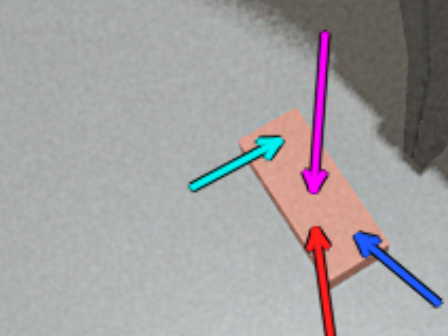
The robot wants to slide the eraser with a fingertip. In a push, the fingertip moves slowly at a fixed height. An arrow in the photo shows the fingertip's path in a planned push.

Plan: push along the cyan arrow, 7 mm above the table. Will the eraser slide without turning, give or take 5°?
No
